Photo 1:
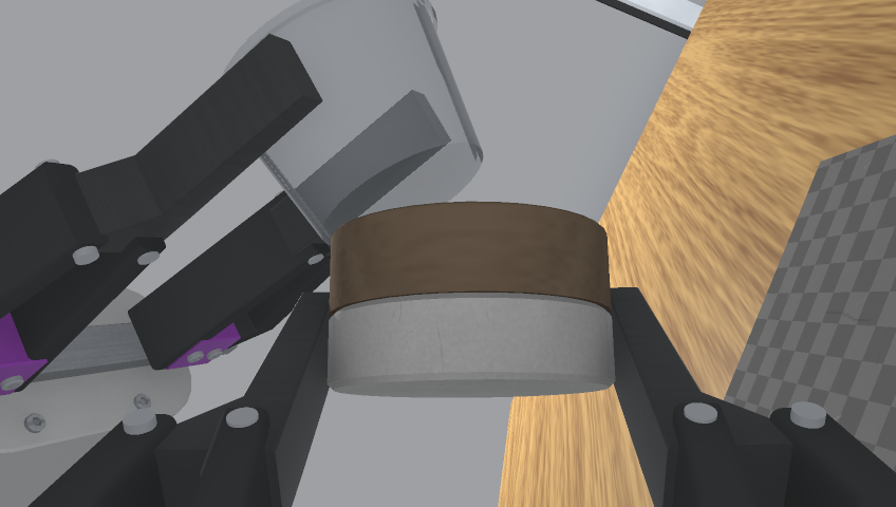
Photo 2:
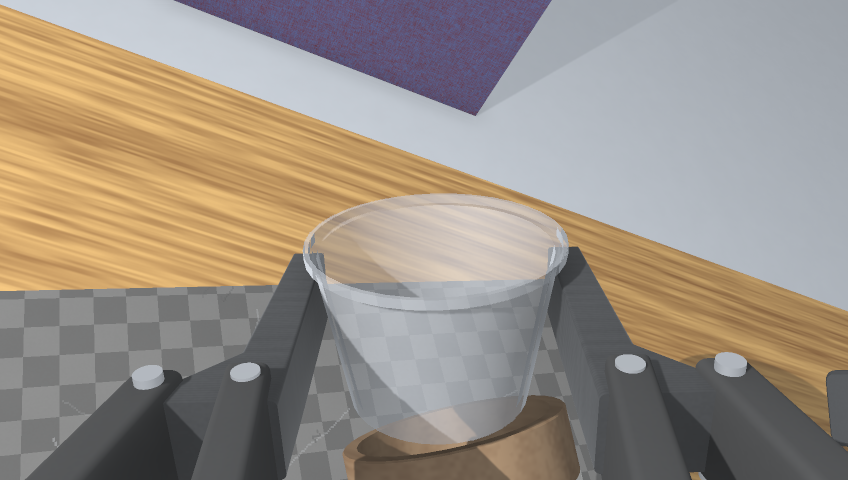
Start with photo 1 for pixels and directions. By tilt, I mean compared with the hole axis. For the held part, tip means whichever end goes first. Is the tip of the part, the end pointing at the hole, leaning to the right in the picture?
Yes

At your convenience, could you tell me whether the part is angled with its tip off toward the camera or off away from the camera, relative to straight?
Toward

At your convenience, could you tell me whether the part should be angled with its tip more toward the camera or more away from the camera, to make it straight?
Away

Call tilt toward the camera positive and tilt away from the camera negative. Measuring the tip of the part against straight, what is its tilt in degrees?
+4°

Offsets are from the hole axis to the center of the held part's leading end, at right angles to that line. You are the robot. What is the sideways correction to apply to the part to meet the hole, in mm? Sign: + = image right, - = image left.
+13.5 mm

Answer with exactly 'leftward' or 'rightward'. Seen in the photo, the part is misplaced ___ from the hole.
leftward

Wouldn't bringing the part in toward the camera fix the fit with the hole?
Yes

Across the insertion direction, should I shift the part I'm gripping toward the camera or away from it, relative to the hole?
I should shift it toward the camera.

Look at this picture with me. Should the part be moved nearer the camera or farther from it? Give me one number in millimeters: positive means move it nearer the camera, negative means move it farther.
+8.2 mm
